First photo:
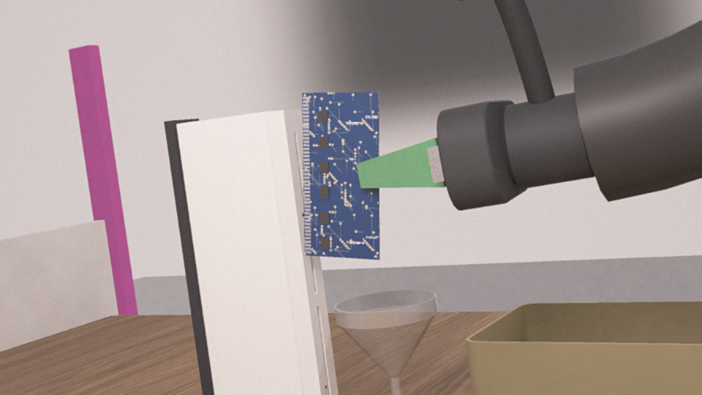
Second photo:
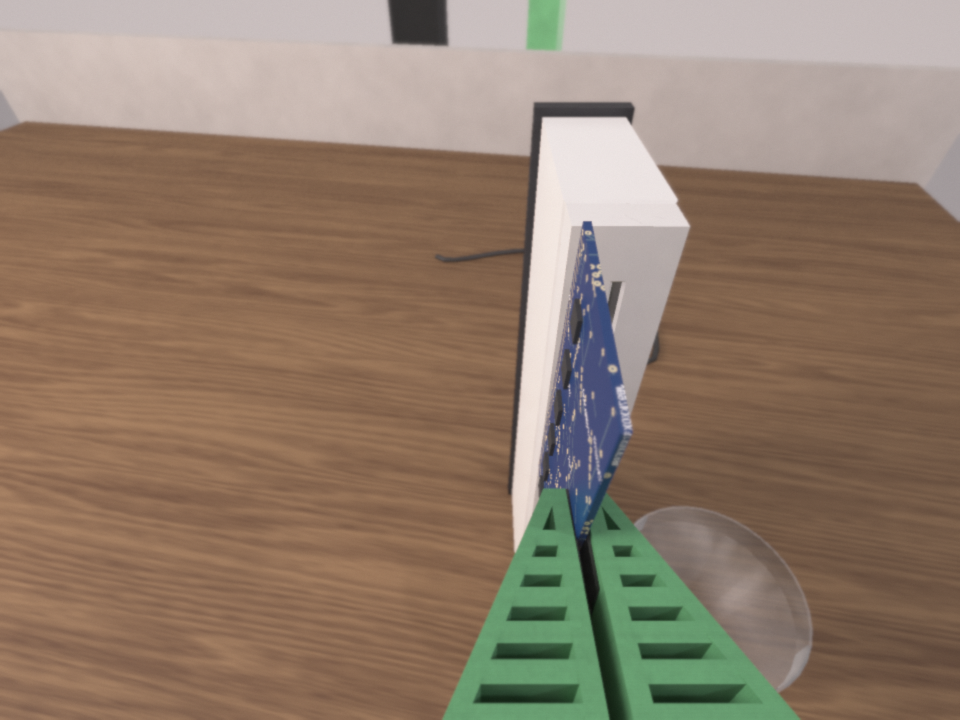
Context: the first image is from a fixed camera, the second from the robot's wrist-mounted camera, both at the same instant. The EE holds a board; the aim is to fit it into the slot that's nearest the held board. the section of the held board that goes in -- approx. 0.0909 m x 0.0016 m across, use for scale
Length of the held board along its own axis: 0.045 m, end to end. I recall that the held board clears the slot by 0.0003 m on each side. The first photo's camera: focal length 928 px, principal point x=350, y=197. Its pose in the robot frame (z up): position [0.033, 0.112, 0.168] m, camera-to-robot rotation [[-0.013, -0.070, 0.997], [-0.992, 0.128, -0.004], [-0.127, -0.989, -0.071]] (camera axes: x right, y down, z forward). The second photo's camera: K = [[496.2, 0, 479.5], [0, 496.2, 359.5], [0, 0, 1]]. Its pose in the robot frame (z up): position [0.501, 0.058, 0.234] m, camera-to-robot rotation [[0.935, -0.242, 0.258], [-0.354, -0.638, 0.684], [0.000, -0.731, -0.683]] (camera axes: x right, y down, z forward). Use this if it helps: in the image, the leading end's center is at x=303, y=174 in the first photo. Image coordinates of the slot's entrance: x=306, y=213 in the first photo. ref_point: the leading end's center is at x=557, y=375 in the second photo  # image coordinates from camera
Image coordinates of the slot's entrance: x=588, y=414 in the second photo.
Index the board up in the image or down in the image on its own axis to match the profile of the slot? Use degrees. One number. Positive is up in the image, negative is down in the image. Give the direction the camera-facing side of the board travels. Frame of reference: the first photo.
0
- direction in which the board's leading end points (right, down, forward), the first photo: [-0.93, -0.03, 0.37]
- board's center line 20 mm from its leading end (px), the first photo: x=336, y=175
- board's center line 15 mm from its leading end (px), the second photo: x=562, y=426
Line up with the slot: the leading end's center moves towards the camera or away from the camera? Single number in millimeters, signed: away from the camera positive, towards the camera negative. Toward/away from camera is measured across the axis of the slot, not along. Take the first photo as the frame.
14
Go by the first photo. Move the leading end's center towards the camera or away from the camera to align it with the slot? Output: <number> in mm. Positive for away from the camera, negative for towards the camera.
14
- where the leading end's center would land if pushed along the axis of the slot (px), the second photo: x=554, y=356
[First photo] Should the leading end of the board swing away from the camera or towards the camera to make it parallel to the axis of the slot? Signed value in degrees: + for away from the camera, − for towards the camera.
-1
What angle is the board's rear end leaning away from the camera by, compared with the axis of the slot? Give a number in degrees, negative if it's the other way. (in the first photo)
-1
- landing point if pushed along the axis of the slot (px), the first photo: x=292, y=176
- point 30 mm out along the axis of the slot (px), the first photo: x=354, y=209
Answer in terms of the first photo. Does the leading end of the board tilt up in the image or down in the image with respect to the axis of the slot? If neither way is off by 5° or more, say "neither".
up
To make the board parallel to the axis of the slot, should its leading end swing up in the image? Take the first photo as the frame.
no
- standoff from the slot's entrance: 7 mm
